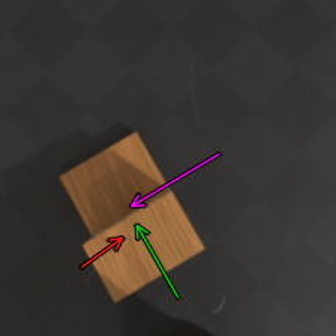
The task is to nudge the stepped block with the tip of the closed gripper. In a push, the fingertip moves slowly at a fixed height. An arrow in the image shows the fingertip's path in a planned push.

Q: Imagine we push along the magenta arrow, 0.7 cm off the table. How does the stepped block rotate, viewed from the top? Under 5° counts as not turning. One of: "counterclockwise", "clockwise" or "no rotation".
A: counterclockwise
